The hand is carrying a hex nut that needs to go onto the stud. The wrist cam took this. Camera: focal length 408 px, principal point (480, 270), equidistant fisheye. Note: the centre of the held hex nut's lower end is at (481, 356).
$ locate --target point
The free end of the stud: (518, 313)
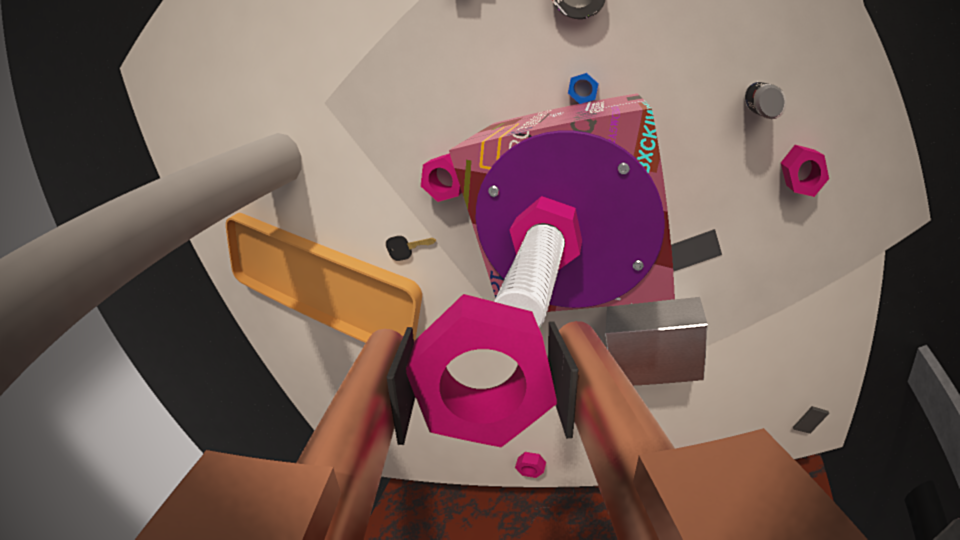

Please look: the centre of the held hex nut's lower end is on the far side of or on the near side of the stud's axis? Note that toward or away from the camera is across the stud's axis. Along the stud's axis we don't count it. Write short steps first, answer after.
Leading end at (481, 356), stud at (518, 313)
Gap along the axis ≈ 40.3 mm
Pushed straight on, it lands at (515, 281)
Its miss has a component of 29.2 px to the near side
Scale that way ≈ 2.29 px/mm
Offset = 29.2 / 2.29 = 12.8 mm
Answer: Near side
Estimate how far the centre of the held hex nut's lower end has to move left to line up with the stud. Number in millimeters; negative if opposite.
-5.4
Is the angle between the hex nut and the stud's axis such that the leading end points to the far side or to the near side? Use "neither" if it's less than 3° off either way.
Far side
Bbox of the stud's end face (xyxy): [494, 292, 542, 333]
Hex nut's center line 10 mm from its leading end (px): (482, 374)
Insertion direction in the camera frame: [0.29, -0.48, 0.83]
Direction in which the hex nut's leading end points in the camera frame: [-0.01, -0.24, 0.97]
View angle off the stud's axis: 37°
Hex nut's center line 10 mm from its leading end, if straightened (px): (470, 381)
